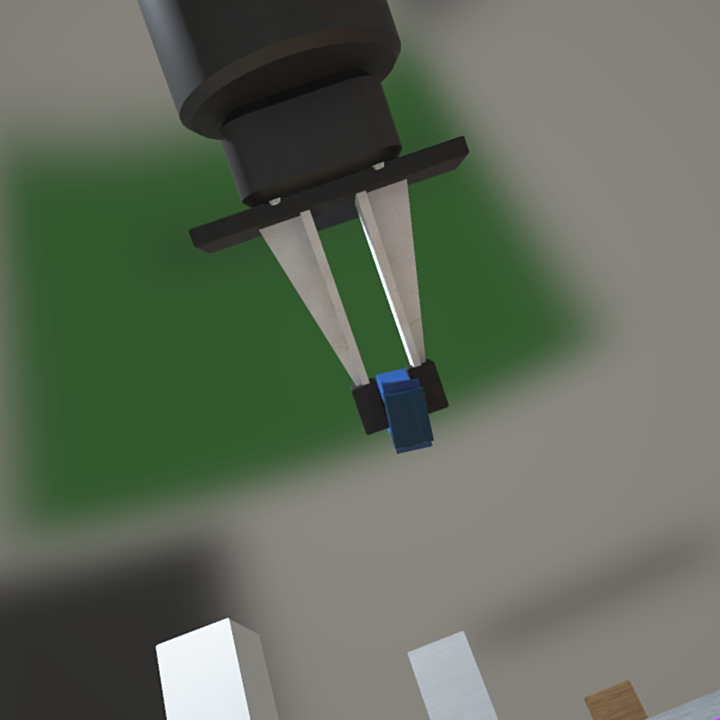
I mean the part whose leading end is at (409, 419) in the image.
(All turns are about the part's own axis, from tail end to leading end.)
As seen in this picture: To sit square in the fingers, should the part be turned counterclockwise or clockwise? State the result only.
Counterclockwise
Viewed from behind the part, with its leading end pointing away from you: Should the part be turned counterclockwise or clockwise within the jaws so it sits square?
Clockwise
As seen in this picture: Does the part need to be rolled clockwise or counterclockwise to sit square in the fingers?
Counterclockwise
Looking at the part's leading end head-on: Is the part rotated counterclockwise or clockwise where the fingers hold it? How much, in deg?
7° clockwise
